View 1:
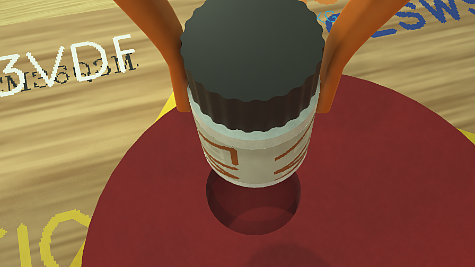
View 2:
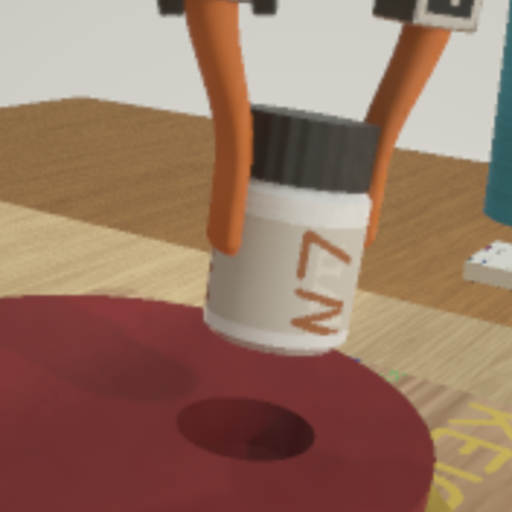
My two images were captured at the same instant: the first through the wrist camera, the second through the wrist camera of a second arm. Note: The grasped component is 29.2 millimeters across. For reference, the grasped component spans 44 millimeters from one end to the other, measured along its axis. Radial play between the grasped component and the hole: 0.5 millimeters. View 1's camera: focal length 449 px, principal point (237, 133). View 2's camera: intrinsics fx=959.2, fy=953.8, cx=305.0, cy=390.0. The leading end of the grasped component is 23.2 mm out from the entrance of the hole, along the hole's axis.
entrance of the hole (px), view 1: (253, 188)
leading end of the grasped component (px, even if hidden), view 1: (255, 140)
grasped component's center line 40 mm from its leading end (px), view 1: (252, 52)
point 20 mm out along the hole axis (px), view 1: (256, 160)
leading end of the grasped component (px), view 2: (273, 335)
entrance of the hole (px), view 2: (245, 427)
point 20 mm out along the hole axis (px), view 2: (258, 341)
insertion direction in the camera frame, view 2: [-0.15, 0.90, 0.40]
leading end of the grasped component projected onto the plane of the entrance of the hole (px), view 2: (258, 436)
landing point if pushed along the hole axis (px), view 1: (252, 175)
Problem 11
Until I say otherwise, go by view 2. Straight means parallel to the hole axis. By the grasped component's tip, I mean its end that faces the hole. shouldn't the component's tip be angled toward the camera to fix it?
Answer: no
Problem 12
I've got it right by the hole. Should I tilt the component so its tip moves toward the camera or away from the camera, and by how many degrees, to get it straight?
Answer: Tip away from the camera, 5°
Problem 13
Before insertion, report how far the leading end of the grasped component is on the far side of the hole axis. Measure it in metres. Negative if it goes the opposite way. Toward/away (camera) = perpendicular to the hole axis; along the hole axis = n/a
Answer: -0.0034
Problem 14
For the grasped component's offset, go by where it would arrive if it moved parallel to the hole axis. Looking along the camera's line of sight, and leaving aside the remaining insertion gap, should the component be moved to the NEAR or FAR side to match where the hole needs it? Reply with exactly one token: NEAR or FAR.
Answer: FAR
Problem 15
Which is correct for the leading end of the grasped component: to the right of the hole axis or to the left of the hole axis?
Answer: right
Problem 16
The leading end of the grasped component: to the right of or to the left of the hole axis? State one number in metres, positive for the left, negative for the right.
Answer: -0.0030
